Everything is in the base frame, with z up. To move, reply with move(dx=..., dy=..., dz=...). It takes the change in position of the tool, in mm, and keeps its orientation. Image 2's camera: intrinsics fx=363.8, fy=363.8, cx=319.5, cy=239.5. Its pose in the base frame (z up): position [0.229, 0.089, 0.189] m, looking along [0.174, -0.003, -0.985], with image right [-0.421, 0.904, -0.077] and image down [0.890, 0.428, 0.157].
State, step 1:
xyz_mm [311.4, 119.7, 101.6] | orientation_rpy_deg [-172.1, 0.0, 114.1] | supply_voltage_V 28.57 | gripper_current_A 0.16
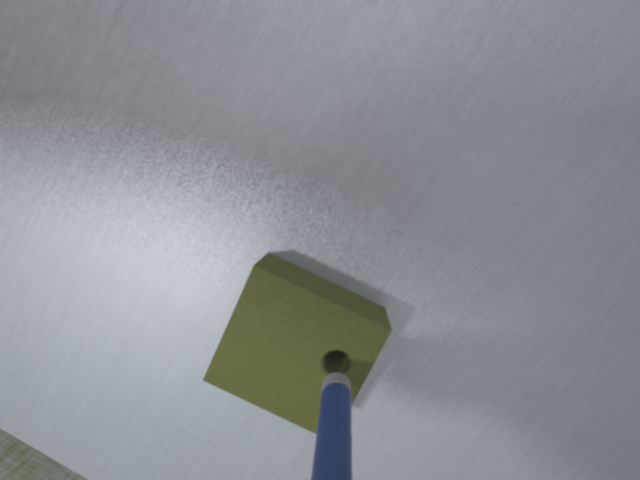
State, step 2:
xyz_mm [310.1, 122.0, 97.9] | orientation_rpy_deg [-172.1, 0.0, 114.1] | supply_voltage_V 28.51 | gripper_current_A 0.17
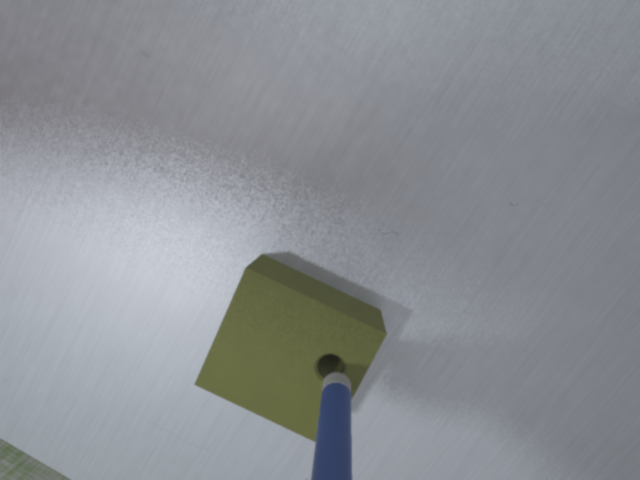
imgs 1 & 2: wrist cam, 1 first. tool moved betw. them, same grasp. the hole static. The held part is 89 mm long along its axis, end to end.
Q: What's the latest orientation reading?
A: [-172.1, 0.0, 114.1]

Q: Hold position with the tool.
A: move(dx=0.0, dy=0.0, dz=0.0)
